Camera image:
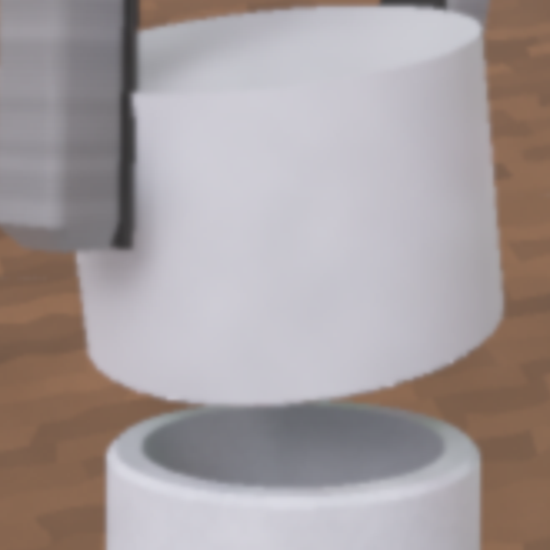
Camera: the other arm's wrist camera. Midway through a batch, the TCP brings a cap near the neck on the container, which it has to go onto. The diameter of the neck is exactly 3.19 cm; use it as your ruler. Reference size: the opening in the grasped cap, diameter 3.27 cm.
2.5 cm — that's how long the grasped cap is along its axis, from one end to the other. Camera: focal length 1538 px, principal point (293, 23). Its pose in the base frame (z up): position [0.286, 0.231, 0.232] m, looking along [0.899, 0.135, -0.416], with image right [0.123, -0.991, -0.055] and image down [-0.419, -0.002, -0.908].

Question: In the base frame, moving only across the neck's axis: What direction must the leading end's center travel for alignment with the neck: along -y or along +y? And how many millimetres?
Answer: 0.3 mm -y
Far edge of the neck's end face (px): (293, 399)
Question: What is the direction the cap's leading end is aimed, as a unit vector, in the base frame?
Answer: [-0.25, -0.08, -0.97]
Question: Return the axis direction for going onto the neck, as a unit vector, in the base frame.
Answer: [-0.42, 0.00, -0.91]
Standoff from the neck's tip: 9.9 mm
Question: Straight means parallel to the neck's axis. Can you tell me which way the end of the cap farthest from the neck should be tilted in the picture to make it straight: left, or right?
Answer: Right
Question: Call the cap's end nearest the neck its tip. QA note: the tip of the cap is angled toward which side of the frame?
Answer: Right
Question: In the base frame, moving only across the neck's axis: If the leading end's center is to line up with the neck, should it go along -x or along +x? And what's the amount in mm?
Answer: 3.1 mm -x
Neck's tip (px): (293, 442)
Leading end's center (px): (295, 320)
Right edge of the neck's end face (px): (470, 442)
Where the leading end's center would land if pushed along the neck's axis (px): (295, 432)
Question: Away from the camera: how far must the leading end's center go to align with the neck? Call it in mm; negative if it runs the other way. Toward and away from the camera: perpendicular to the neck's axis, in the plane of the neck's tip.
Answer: -3.4
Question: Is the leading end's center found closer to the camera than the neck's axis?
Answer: No
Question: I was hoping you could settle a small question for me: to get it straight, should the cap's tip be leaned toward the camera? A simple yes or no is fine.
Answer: Yes
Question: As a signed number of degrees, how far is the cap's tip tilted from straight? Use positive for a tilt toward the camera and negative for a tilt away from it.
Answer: -9.8°
